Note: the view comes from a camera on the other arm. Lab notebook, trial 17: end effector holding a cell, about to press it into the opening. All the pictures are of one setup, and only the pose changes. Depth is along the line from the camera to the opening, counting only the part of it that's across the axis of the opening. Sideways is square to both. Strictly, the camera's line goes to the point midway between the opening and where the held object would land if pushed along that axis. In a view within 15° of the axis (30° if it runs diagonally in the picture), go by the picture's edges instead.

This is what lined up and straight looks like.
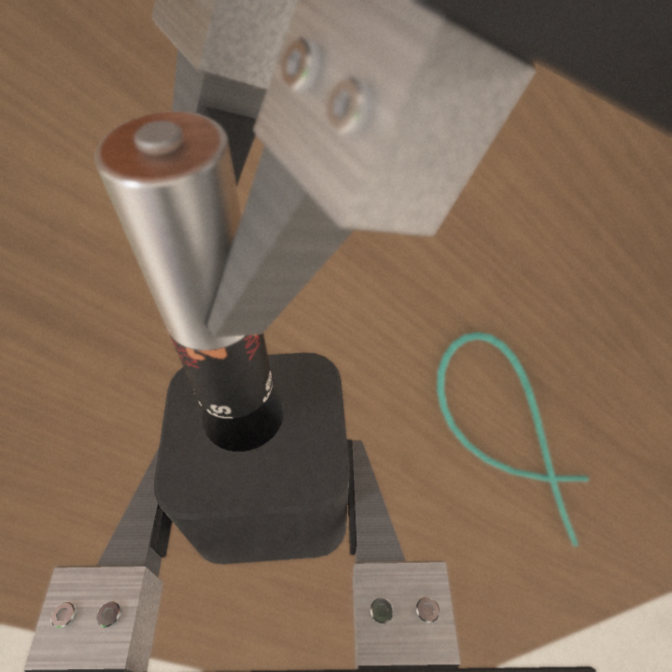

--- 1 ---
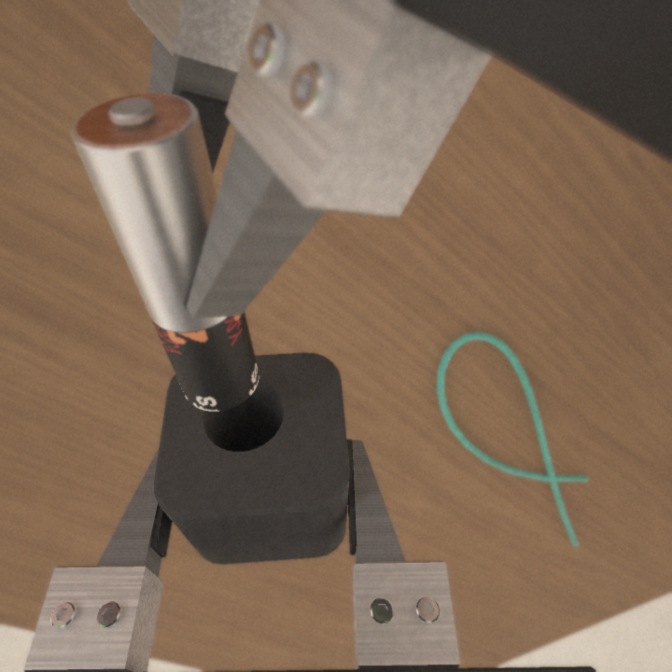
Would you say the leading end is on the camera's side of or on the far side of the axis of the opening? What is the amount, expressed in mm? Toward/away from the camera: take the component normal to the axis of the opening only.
far side, 1.7 mm
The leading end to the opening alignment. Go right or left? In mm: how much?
right, 2.0 mm
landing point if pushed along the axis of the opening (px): x=231, y=410

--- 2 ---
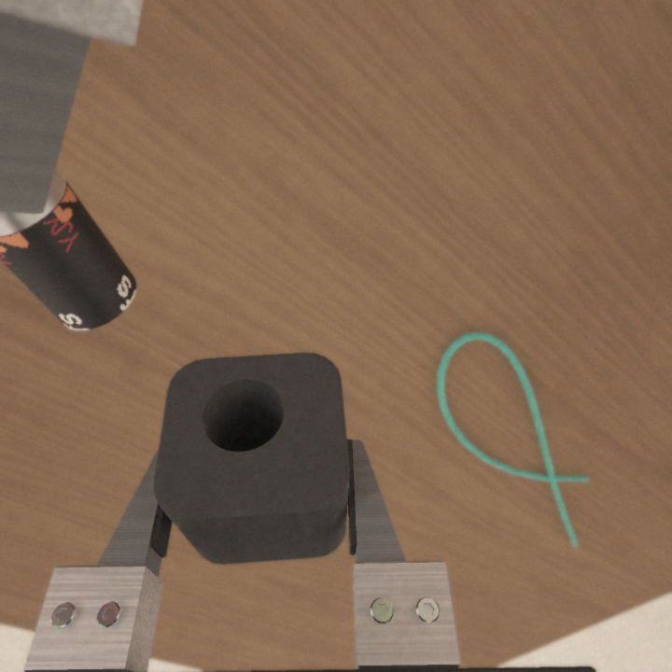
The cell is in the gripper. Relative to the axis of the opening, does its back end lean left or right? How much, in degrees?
left, 9°
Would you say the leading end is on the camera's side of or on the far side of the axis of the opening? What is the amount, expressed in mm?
far side, 18.6 mm
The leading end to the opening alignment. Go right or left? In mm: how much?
right, 15.5 mm
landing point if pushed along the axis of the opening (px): x=143, y=378

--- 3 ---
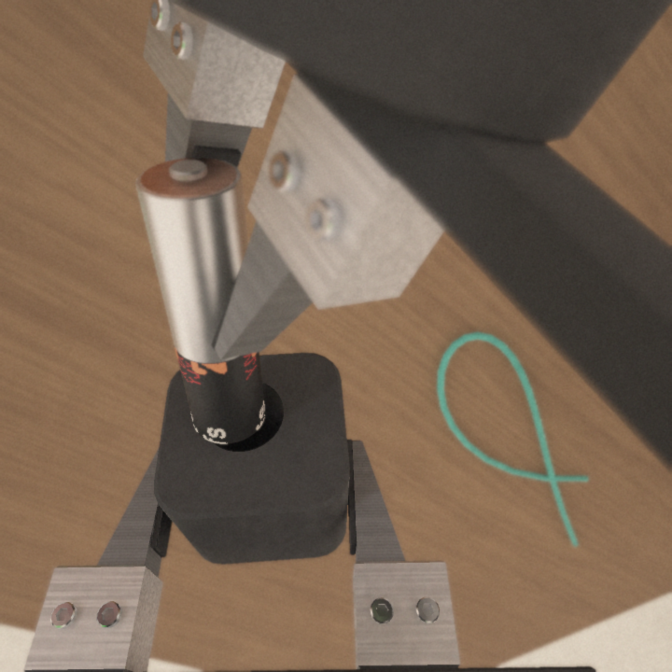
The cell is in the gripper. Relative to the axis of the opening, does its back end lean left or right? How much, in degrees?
right, 6°
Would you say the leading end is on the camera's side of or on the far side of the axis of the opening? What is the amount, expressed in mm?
camera's side, 0.4 mm
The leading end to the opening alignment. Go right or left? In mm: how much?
right, 2.7 mm
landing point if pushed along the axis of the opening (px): x=230, y=420

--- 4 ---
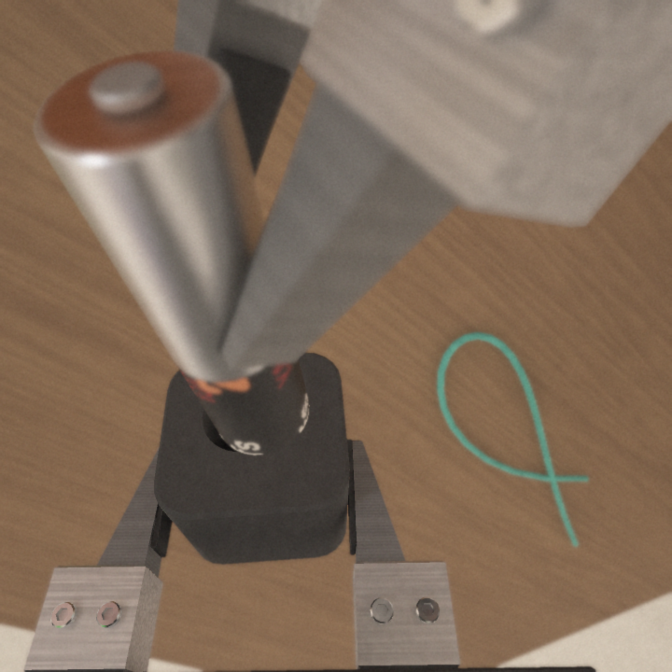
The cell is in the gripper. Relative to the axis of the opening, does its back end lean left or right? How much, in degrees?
left, 5°
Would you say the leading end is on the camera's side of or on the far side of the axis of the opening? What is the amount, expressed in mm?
camera's side, 14.4 mm
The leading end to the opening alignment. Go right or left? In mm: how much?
left, 3.4 mm
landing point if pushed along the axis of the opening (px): x=277, y=472

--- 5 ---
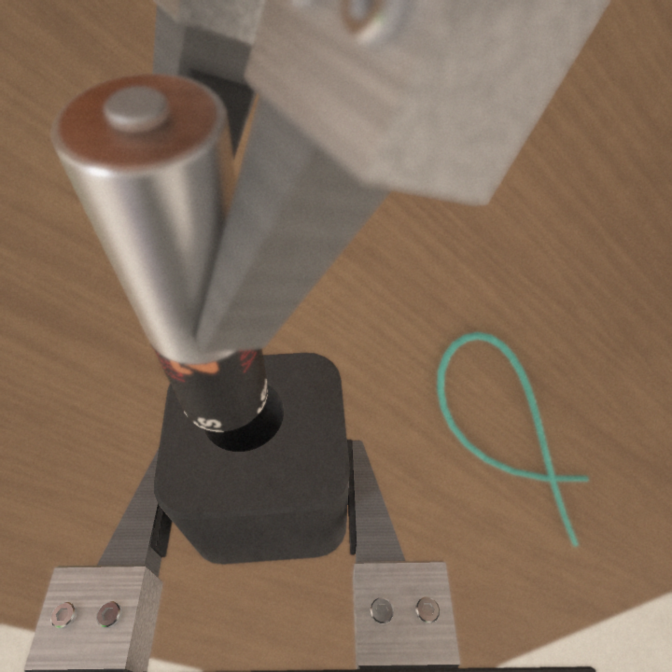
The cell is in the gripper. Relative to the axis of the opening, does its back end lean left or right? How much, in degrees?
right, 1°
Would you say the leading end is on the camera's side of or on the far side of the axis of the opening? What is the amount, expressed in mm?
camera's side, 6.4 mm
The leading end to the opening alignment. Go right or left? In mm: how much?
right, 1.9 mm
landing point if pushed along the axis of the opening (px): x=242, y=444
